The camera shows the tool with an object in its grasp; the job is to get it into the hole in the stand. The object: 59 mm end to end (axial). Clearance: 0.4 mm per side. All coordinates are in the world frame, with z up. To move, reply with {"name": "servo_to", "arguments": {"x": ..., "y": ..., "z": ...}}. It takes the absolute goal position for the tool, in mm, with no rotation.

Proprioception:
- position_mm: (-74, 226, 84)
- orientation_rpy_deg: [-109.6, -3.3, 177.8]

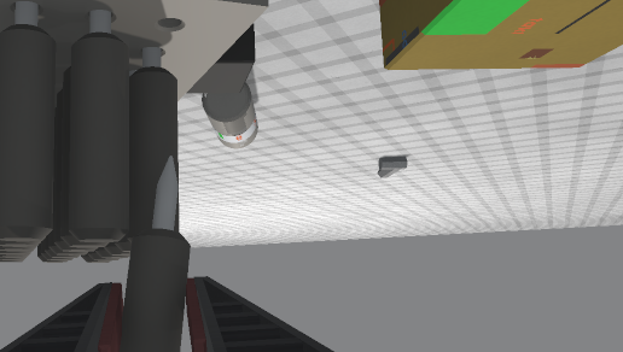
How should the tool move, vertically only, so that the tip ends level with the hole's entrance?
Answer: {"name": "servo_to", "arguments": {"x": -74, "y": 226, "z": 55}}
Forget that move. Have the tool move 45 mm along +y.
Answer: {"name": "servo_to", "arguments": {"x": -74, "y": 271, "z": 84}}
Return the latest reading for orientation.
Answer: [-109.6, -3.3, 177.8]
